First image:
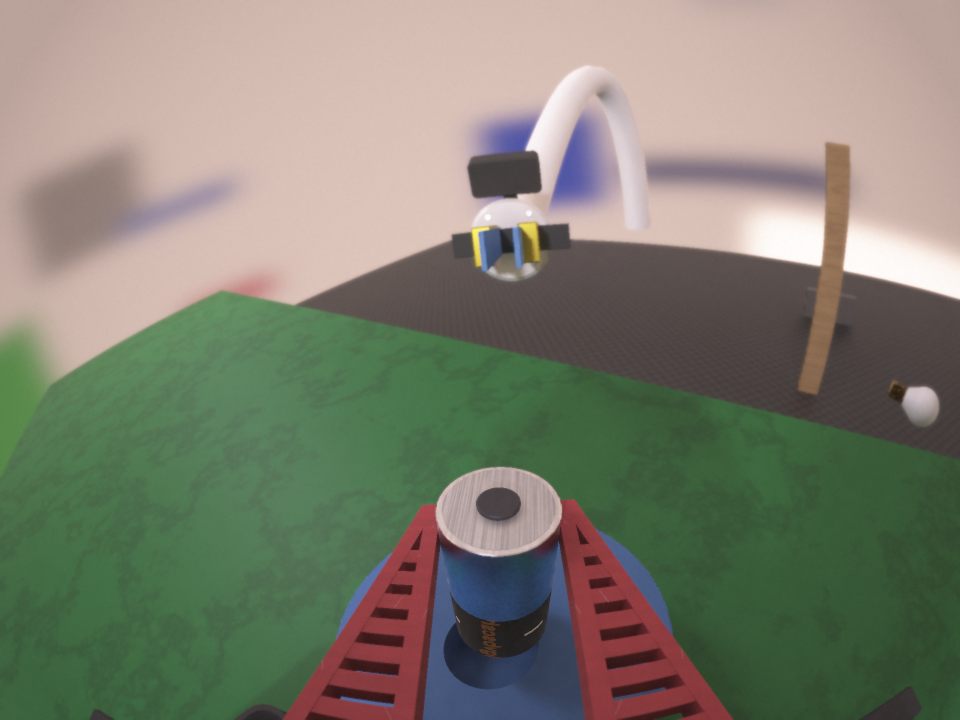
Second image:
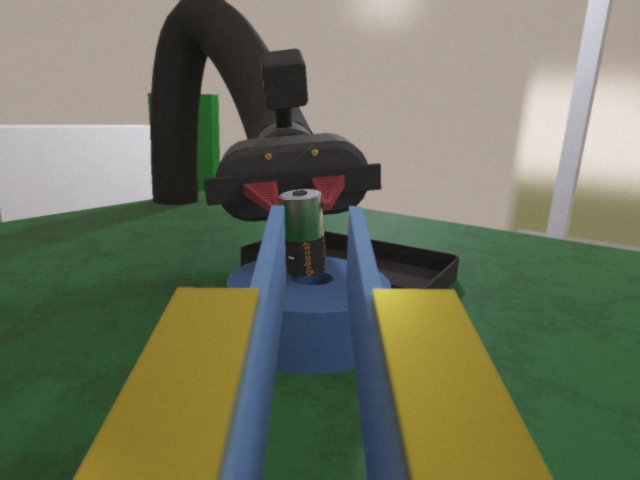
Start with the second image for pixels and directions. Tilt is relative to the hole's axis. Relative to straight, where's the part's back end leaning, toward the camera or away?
It's leaning toward the camera.
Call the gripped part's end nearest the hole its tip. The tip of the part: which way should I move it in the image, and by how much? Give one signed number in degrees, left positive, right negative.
6°
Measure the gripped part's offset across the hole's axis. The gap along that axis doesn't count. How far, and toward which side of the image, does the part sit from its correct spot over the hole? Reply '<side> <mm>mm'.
left 3.8mm
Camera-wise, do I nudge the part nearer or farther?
farther
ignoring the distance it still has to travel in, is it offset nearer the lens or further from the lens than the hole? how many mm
nearer the lens, 6.2 mm
